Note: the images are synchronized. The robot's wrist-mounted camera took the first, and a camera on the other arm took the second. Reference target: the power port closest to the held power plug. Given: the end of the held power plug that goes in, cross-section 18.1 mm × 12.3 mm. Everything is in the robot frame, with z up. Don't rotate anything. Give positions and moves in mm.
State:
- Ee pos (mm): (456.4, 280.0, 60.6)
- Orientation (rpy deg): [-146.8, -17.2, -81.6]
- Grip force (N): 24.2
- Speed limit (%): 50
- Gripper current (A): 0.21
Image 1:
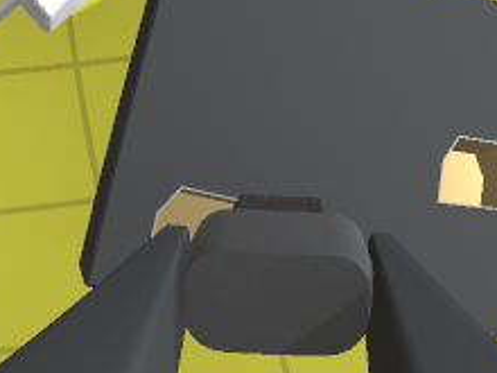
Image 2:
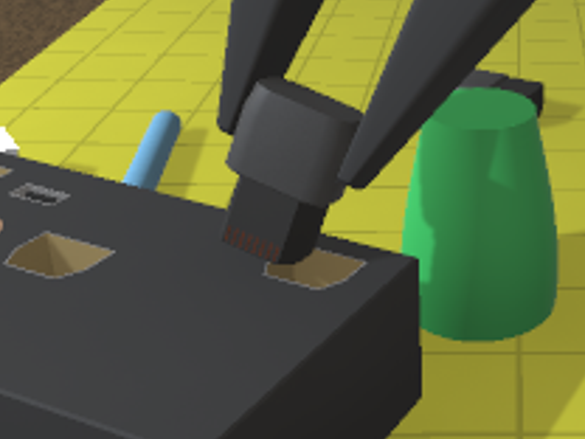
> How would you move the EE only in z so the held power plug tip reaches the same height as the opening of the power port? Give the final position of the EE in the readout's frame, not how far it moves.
(456.4, 280.0, 56.4)
